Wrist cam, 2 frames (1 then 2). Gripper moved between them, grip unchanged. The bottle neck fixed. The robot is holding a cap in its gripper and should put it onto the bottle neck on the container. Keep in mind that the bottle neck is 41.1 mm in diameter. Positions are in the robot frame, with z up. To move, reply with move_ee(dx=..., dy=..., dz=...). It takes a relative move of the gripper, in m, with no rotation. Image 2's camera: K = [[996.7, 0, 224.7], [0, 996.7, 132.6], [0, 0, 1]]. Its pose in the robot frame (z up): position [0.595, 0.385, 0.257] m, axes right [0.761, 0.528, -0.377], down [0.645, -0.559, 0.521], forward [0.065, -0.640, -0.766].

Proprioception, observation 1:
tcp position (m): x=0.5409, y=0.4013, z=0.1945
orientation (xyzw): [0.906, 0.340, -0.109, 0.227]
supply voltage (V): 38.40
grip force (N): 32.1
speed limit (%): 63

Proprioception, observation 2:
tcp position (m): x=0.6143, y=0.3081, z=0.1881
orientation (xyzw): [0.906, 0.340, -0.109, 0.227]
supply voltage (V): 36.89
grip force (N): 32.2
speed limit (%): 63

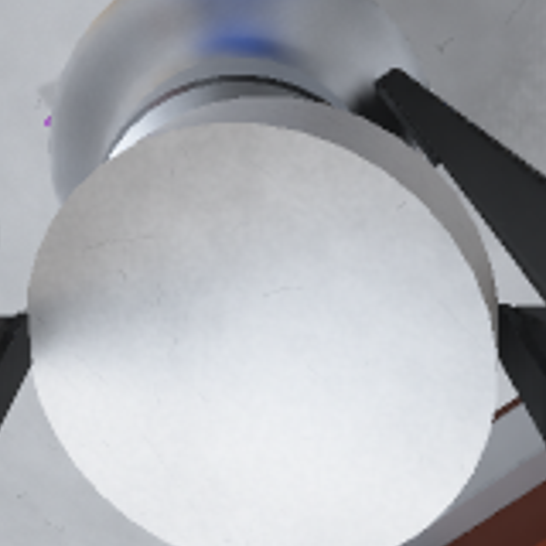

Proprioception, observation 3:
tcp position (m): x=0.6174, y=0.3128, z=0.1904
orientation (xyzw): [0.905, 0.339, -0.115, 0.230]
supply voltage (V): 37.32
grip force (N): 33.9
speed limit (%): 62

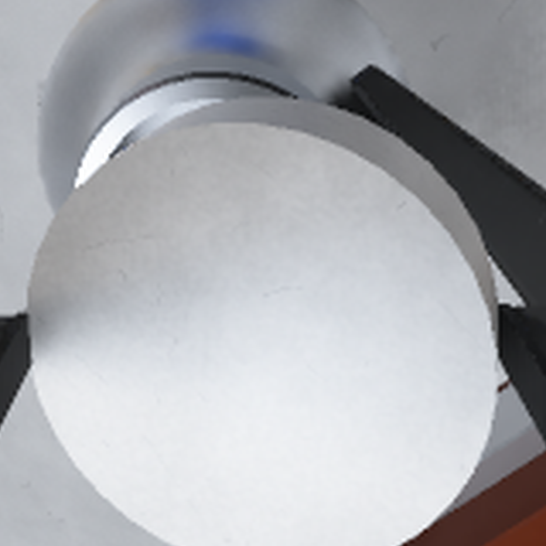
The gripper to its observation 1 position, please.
move_ee(dx=-0.0765, dy=0.0885, dz=0.0041)
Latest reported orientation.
[0.905, 0.339, -0.115, 0.230]
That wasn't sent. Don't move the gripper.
move_ee(dx=0.0000, dy=0.0000, dz=0.0000)
